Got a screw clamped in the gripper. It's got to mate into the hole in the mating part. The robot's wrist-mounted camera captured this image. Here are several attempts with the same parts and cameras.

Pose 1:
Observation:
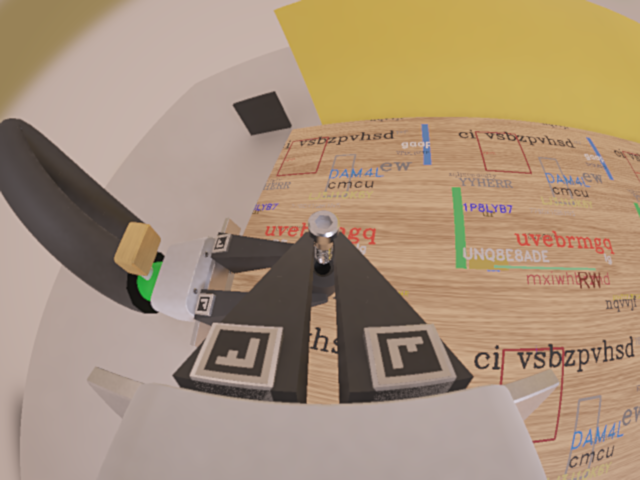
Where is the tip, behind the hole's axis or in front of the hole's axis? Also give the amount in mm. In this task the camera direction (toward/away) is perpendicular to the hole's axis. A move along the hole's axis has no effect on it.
behind, 3.1 mm

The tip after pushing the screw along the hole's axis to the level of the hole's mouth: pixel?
(322, 261)

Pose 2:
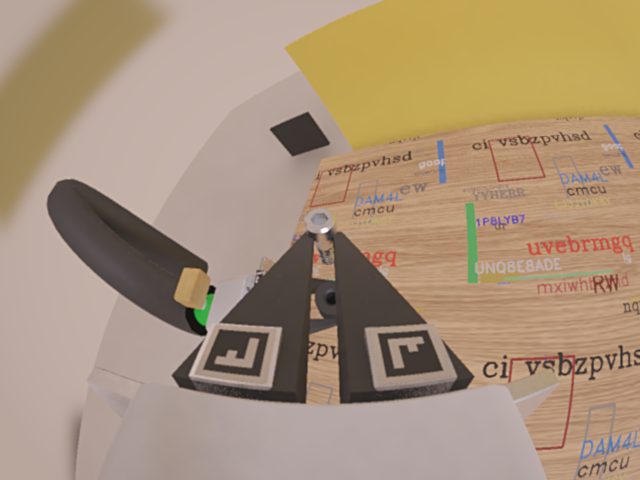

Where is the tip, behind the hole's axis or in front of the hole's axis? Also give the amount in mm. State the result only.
behind, 3.0 mm

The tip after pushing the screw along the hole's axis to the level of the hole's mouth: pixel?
(335, 292)

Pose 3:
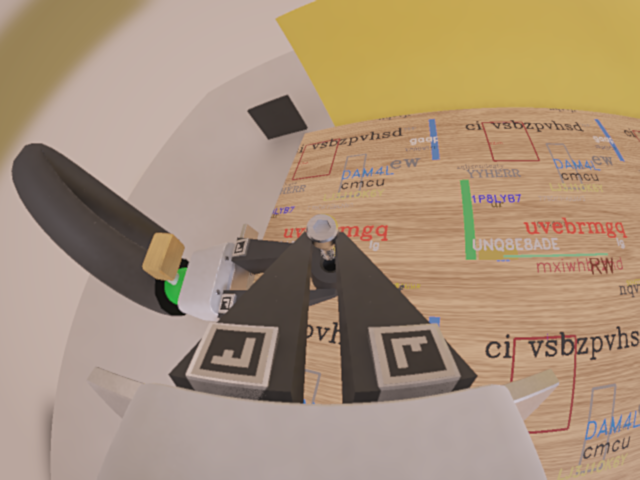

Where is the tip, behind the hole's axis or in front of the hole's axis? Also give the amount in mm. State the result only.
in front, 1.8 mm

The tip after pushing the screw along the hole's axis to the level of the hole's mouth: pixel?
(328, 265)

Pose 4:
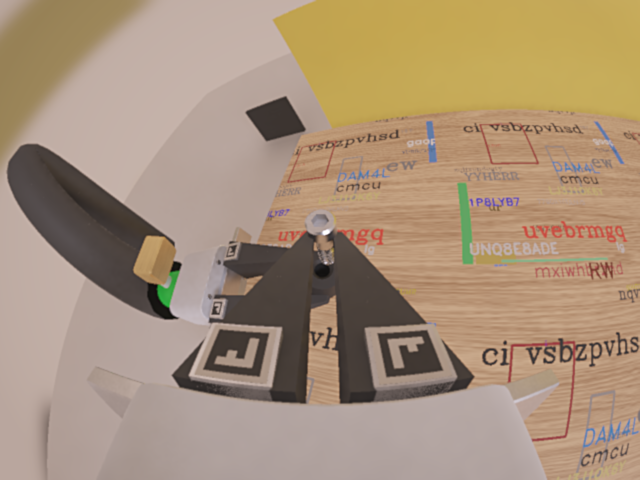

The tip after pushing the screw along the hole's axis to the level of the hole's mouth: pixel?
(327, 269)

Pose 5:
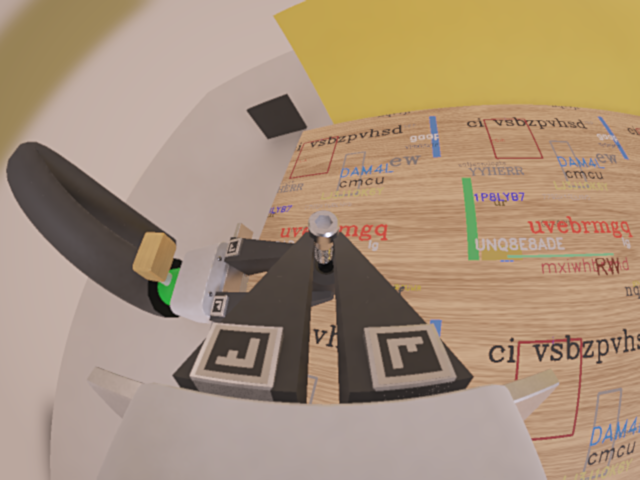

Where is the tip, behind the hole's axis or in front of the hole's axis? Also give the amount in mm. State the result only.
behind, 0.2 mm

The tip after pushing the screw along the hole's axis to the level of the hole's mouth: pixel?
(323, 263)

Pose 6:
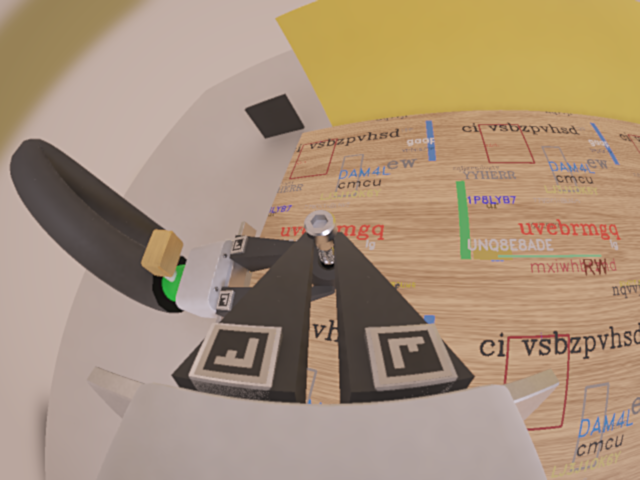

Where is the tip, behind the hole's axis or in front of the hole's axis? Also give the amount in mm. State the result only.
in front, 8.2 mm

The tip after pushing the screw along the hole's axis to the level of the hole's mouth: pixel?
(327, 271)

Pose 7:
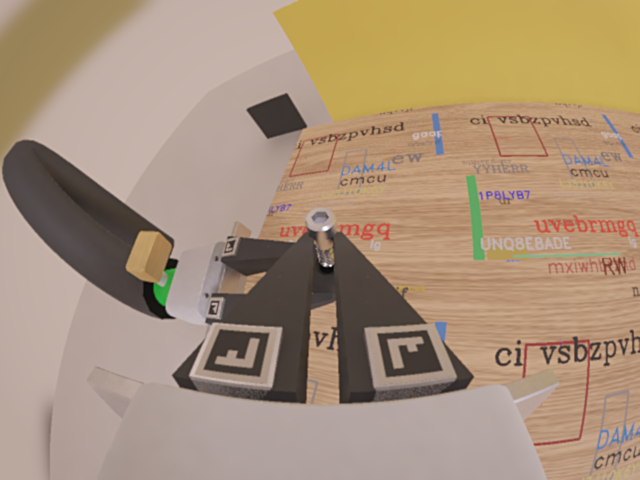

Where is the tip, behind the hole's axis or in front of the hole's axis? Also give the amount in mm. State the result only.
behind, 1.6 mm

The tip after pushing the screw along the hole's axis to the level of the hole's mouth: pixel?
(327, 261)

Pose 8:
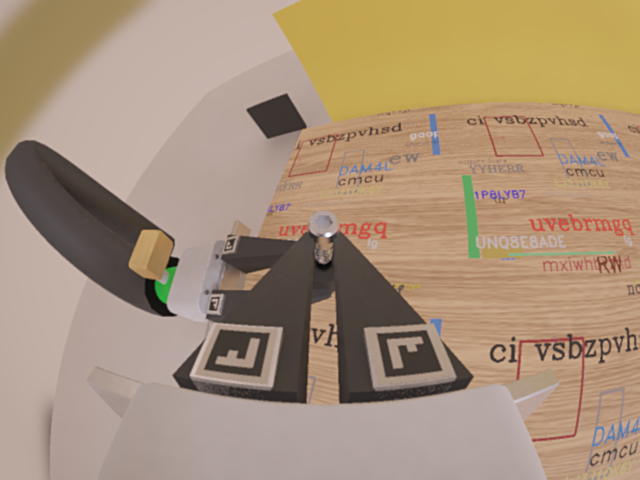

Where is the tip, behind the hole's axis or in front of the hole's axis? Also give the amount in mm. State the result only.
0.0 mm

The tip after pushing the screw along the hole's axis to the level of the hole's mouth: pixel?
(323, 261)
